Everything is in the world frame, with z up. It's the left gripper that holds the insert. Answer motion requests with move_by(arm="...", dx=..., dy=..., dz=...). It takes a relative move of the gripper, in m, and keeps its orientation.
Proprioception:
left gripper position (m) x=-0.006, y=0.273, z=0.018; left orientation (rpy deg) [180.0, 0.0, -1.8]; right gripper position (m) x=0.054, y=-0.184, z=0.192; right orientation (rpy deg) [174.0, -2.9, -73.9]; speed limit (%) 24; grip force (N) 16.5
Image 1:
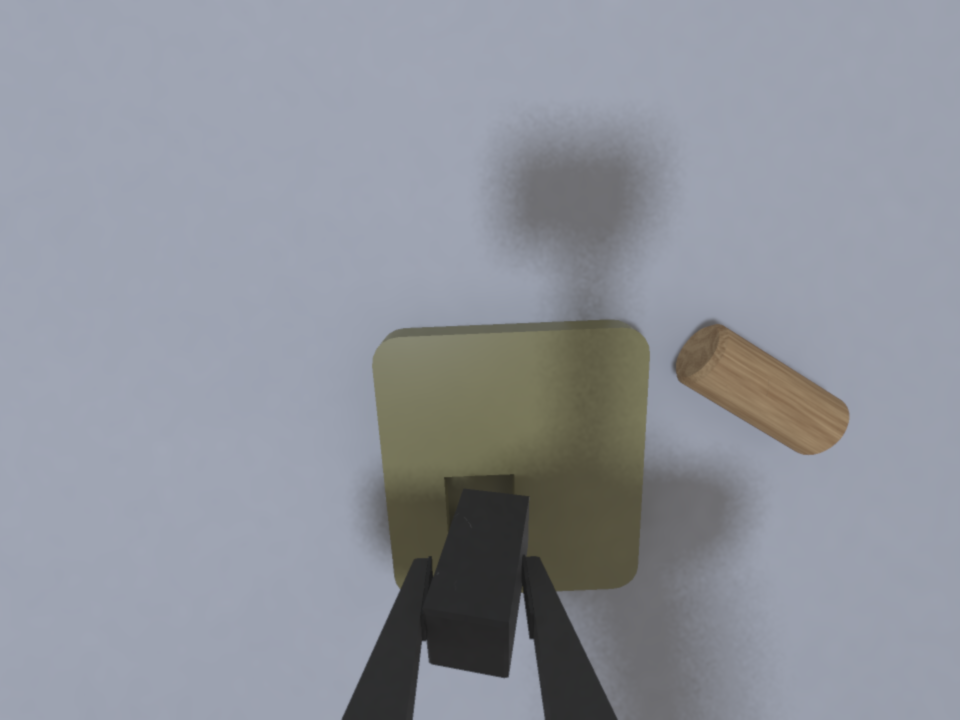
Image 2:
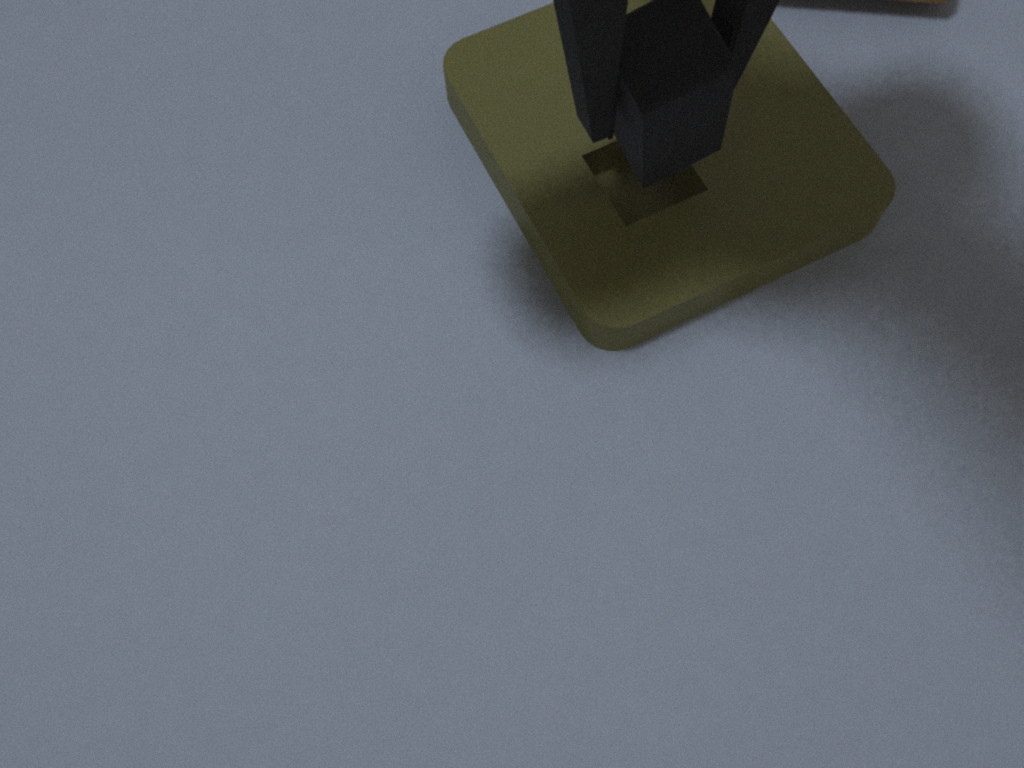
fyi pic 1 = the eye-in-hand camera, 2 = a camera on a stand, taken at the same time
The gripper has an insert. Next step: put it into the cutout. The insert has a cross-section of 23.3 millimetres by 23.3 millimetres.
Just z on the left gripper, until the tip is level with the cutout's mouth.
move_by(arm="left", dx=0.000, dy=0.000, dz=-0.010)

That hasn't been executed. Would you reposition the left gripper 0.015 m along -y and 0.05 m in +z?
move_by(arm="left", dx=0.000, dy=-0.015, dz=0.050)
